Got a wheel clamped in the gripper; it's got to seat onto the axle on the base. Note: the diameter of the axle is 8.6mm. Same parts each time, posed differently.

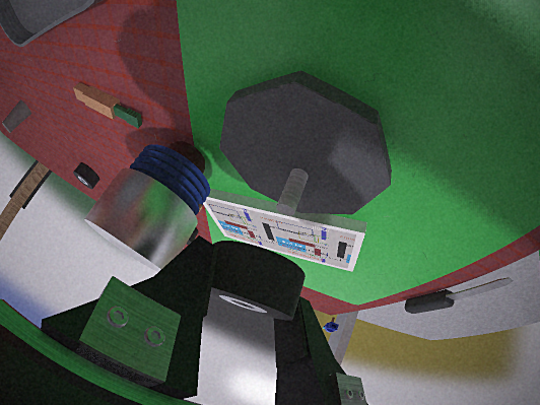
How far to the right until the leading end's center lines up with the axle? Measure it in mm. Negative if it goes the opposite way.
2
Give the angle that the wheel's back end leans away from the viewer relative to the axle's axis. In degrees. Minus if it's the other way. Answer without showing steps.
0
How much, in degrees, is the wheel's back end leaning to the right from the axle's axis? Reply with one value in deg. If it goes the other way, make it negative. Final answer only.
4
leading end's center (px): (258, 262)
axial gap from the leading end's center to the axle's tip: 27 mm

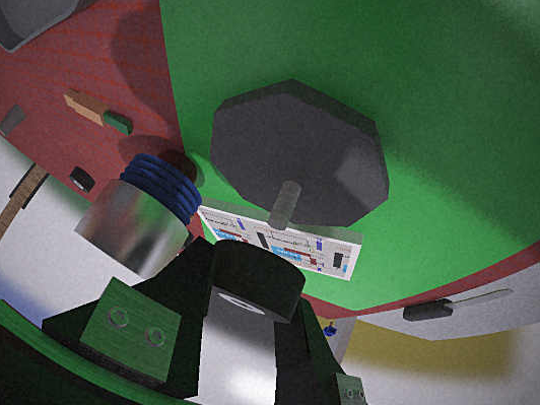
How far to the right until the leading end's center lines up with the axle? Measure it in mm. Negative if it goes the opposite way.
0
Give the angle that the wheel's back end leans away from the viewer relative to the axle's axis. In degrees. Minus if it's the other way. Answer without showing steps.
0
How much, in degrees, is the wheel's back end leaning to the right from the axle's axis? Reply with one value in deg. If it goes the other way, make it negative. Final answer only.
0
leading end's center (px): (259, 263)
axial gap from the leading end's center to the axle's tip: 18 mm

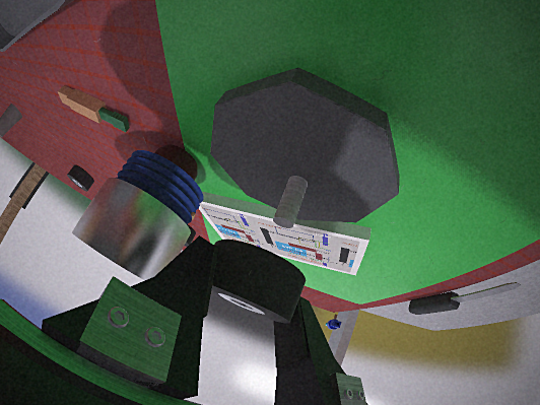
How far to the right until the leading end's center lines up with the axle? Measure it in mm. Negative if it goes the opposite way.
2
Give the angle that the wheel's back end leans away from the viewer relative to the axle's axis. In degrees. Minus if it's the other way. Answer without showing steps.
-2
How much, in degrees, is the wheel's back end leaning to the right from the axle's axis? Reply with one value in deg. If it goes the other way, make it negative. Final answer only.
-1
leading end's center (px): (259, 263)
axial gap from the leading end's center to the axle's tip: 18 mm
